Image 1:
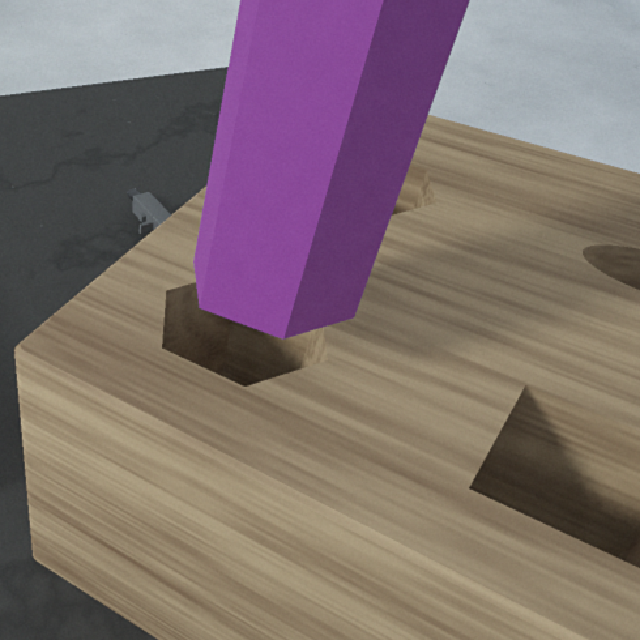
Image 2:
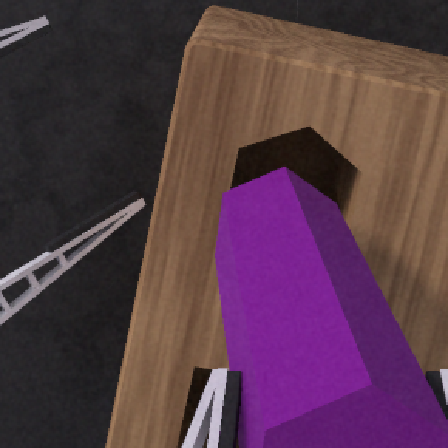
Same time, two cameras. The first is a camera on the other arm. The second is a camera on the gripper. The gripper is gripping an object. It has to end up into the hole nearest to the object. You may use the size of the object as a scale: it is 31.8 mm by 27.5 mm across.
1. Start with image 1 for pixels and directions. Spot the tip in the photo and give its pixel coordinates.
(270, 288)
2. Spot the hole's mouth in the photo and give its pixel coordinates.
(243, 323)
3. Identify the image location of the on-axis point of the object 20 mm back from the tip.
(298, 184)
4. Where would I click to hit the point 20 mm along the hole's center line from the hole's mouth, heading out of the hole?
(260, 237)
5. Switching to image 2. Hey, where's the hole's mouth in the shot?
(293, 195)
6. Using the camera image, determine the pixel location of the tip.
(275, 229)
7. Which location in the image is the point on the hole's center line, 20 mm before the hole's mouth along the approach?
(295, 220)
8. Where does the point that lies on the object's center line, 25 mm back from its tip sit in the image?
(287, 269)
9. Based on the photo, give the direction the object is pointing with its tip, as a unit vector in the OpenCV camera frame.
[-0.14, -0.24, 0.96]
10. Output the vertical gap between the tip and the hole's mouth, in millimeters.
13.2
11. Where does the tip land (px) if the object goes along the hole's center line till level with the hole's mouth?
(275, 212)
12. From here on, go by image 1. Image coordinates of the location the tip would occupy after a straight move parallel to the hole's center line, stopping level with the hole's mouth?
(258, 343)
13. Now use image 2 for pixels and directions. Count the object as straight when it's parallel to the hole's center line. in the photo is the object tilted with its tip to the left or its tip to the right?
left
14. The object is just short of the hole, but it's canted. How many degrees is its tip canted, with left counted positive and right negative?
+6°
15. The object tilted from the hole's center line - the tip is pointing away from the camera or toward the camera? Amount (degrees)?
1° toward
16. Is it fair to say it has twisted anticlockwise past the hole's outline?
Yes
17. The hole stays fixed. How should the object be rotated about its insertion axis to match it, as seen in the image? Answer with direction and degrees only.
clockwise 5 degrees
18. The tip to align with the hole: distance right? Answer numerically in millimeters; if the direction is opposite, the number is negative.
+4.7
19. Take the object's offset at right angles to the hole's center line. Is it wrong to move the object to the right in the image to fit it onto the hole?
No
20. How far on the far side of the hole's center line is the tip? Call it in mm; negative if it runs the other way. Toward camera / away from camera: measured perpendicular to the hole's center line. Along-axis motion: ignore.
+4.3
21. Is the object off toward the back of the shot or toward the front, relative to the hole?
Toward the back
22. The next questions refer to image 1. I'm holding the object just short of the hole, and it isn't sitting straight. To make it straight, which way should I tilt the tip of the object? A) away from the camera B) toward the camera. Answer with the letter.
A
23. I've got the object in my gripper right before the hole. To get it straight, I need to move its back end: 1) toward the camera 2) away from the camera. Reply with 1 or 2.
1
